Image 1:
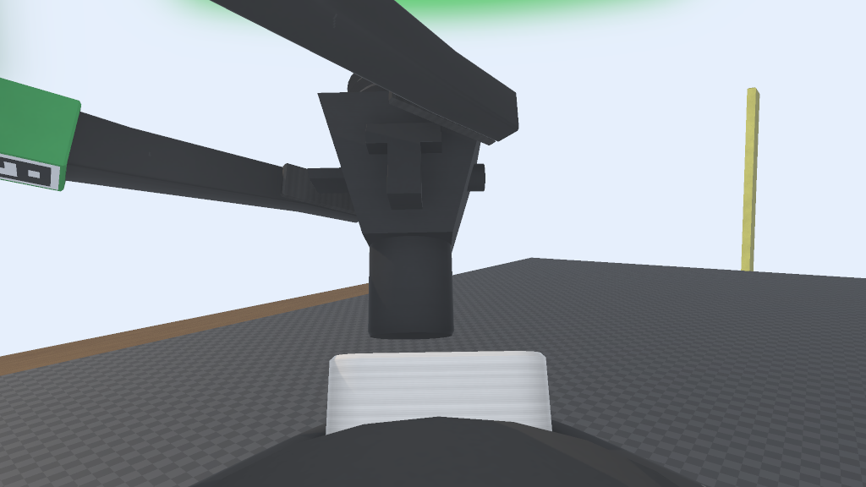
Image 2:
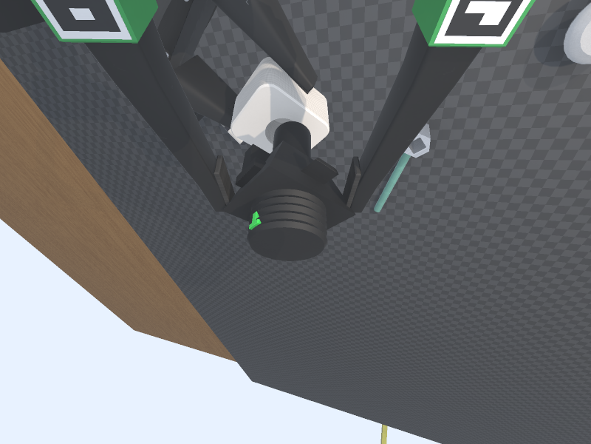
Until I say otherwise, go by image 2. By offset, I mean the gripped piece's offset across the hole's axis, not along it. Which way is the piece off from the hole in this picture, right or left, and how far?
Right, 5.3 mm
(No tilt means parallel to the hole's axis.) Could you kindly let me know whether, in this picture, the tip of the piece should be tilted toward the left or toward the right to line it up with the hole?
The tip should be tilted toward the left.
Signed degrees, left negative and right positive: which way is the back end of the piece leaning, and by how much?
-2°
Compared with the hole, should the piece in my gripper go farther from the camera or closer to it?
It should go farther from the camera.
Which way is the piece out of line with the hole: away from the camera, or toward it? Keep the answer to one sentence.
It is out of line toward the camera.
